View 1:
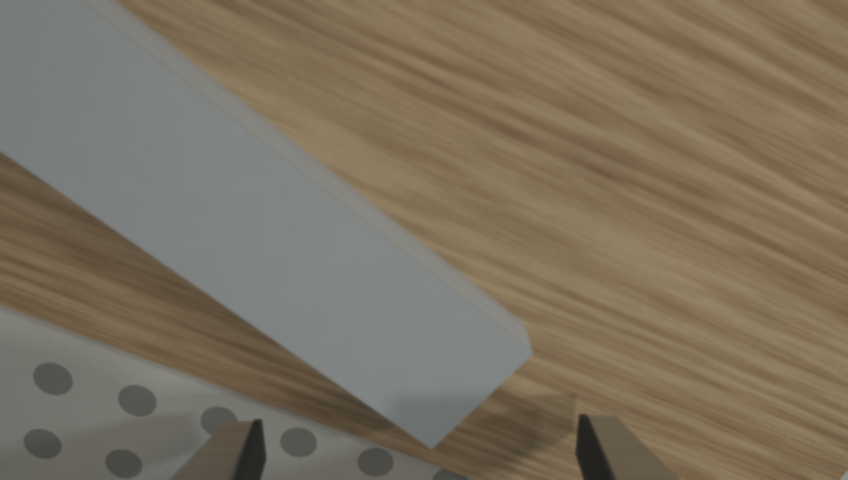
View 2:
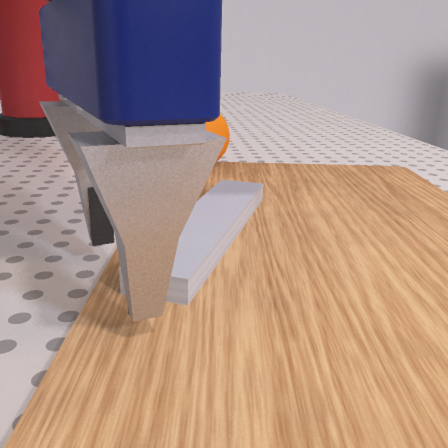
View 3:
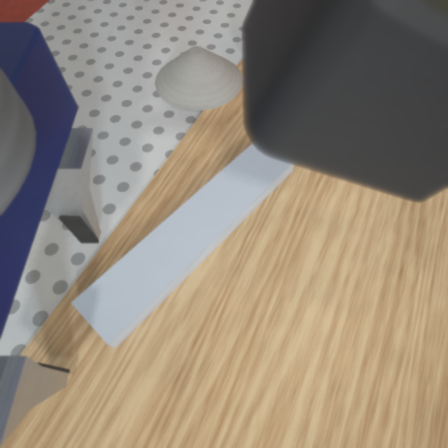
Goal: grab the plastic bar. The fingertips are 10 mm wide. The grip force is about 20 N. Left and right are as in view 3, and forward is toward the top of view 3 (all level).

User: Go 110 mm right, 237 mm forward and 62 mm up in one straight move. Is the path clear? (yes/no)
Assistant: yes
